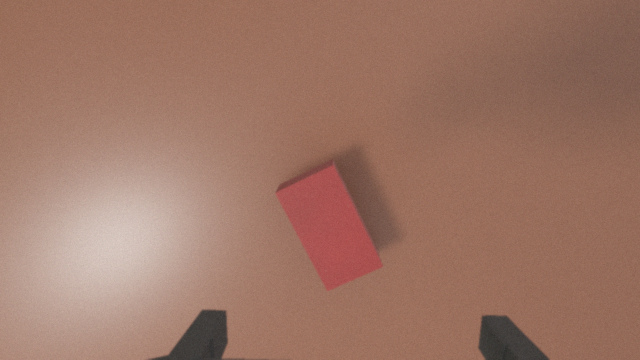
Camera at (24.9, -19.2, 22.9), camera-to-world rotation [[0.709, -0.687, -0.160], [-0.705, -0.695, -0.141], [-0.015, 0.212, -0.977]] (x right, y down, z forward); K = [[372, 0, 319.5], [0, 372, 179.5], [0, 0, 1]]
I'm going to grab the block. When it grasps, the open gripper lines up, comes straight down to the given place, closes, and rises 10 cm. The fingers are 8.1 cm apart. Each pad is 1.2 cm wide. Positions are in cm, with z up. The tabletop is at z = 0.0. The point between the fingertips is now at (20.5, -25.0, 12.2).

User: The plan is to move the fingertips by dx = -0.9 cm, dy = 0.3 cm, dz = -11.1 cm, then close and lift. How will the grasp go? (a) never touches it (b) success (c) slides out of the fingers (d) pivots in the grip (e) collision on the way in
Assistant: b

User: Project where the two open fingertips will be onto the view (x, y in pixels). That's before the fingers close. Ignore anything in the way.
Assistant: (260, 224) and (391, 226)

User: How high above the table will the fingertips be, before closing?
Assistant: 1.1 cm
